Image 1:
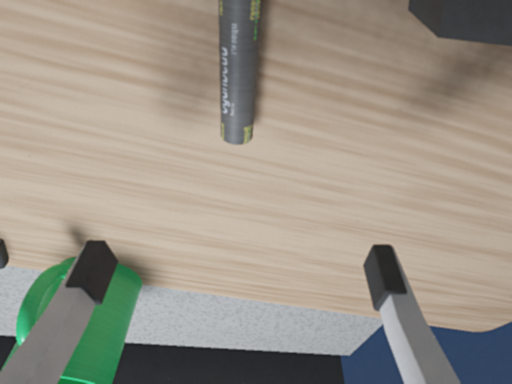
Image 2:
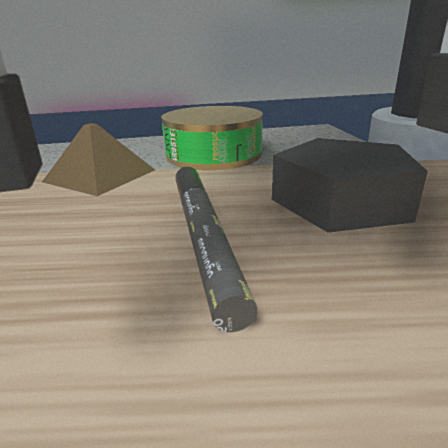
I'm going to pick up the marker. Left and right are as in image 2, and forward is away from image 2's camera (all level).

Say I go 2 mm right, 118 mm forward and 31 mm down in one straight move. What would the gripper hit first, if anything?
Nothing
